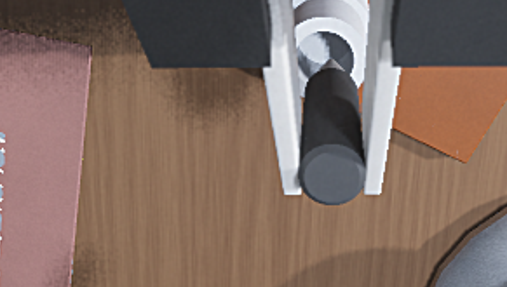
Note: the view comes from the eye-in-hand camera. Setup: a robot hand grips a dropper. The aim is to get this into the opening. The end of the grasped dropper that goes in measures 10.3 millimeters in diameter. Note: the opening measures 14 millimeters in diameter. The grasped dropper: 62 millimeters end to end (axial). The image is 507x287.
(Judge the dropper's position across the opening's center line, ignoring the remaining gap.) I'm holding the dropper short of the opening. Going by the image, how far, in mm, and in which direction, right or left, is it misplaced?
1.6 mm, right

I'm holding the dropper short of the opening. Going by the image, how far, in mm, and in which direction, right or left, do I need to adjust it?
1.6 mm, left

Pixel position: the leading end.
[330, 63]

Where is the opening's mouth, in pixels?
[324, 60]

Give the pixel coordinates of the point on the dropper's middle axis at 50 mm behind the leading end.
[331, 149]

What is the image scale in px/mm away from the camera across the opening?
4.2

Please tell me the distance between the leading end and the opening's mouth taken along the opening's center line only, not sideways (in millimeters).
2.0 mm

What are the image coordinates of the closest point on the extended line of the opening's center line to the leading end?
[324, 63]

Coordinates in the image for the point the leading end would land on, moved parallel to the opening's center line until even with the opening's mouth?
[330, 60]
